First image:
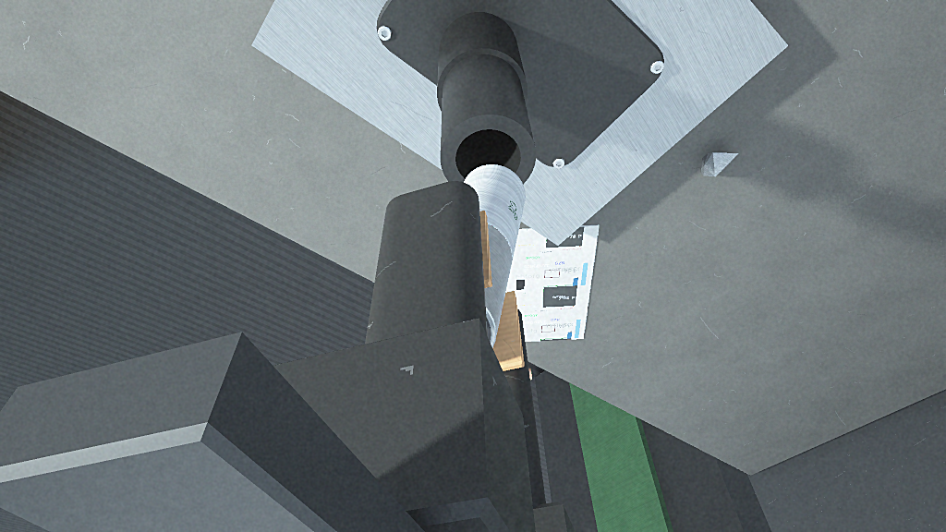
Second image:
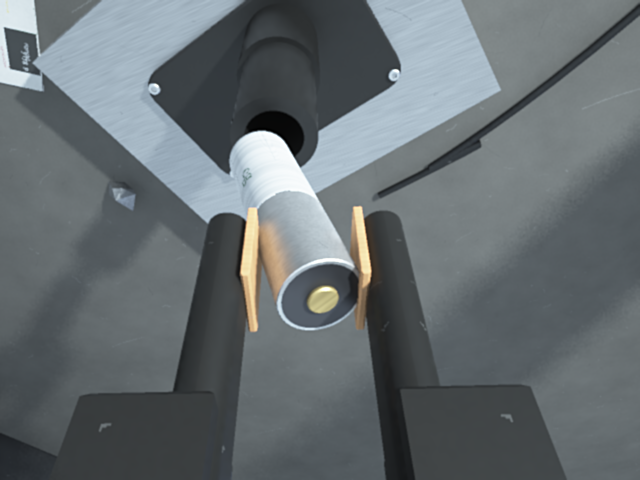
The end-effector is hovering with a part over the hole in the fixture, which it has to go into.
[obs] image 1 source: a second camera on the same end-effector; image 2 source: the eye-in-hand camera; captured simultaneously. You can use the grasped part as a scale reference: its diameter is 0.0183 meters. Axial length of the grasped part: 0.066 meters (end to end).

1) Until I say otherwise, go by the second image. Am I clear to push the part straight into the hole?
No. Swing the part's back end 14° left and 9° to the far side, pivoting on its leading end. Shift the part 4 mm right. Then slide it straight in.
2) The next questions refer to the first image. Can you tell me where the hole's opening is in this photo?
(488, 159)
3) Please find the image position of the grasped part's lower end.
(493, 194)
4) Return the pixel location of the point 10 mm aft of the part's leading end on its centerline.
(488, 209)
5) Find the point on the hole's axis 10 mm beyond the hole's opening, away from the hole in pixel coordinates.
(489, 177)
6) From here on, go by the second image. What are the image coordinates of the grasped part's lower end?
(259, 159)
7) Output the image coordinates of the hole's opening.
(274, 137)
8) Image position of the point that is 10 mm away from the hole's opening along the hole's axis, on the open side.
(273, 154)
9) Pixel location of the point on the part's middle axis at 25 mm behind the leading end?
(277, 199)
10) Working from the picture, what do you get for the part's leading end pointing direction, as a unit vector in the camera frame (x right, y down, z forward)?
[-0.28, -0.55, 0.79]
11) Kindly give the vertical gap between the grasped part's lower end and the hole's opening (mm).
13
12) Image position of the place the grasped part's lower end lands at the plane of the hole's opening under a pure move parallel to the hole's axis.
(262, 137)
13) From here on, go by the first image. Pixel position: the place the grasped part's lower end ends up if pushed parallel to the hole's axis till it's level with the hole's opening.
(491, 170)
